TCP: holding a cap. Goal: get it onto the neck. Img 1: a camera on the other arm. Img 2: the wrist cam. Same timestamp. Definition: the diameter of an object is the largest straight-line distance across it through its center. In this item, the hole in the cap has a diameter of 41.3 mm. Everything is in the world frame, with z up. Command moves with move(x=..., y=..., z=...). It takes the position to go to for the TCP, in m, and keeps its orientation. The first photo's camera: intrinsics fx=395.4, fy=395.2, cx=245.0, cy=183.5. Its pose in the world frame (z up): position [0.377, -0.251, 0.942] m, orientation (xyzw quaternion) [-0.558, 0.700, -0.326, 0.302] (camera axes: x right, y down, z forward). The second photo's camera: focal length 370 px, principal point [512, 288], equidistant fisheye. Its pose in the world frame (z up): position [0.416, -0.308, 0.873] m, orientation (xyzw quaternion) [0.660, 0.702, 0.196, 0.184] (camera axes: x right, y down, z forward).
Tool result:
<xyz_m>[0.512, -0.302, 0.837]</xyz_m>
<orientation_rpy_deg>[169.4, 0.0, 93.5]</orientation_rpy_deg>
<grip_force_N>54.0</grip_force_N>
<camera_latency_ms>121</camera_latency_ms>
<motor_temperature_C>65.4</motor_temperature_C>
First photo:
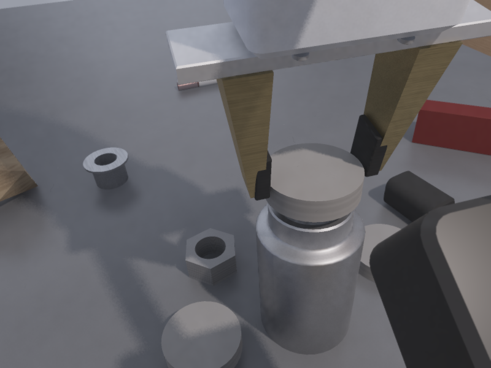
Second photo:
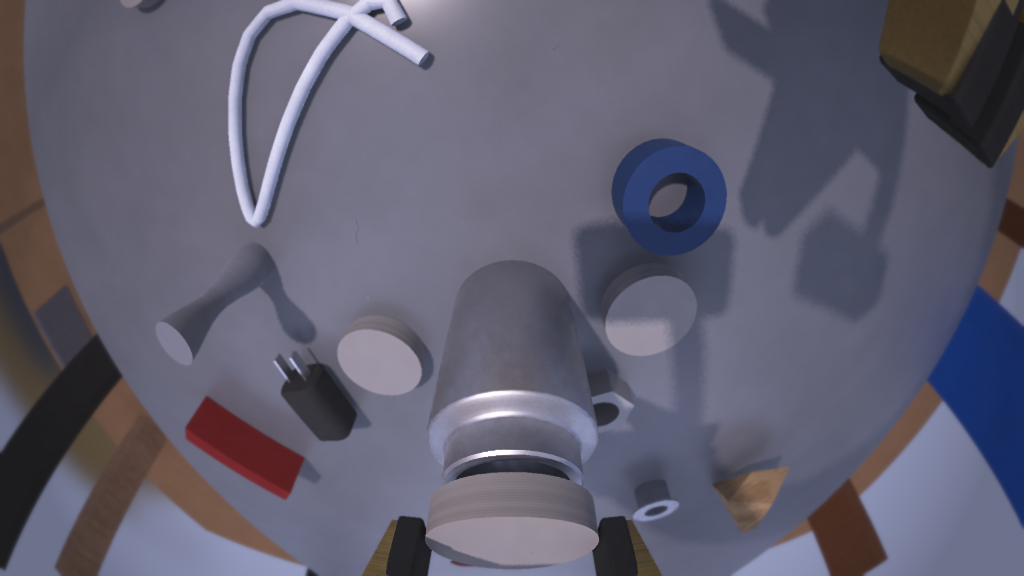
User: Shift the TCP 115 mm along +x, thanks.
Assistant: move(x=0.627, y=-0.302, z=0.837)
